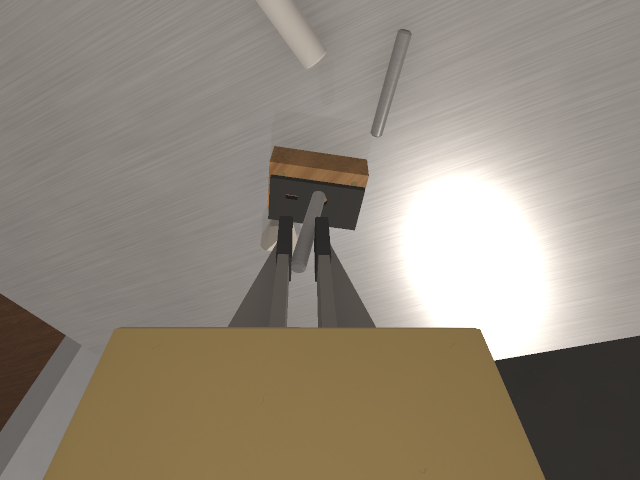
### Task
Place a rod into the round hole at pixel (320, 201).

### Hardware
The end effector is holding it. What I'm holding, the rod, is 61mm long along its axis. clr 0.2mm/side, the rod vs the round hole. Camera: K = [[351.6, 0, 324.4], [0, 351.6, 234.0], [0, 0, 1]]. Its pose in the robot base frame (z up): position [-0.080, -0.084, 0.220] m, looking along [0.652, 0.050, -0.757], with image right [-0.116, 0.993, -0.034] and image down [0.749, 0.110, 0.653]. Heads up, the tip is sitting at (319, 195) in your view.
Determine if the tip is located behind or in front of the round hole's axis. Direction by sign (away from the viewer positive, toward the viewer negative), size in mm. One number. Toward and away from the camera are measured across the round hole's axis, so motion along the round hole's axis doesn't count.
-12.7

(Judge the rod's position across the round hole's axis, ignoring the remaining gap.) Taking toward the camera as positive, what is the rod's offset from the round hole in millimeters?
12.7 mm

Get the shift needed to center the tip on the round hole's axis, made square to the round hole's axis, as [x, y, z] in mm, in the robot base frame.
[12.7, 1.9, 0.0]

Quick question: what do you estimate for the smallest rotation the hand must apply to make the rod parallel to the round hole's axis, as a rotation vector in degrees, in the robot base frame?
[-7, 0, 0]

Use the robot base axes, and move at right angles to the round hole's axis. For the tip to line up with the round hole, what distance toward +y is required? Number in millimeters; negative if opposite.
1.9

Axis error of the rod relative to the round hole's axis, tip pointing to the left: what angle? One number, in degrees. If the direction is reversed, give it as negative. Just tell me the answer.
-6.9

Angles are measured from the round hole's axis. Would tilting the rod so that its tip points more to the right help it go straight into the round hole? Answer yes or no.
no

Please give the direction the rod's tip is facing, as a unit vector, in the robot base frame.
[0.00, 0.12, -0.99]

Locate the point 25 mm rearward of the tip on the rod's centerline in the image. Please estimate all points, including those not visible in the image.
(311, 221)

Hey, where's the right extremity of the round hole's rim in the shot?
(327, 201)

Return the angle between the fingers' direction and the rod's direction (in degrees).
11.2

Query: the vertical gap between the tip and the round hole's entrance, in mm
12.1

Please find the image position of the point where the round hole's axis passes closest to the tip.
(320, 212)

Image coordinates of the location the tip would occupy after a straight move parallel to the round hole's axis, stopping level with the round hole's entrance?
(320, 184)
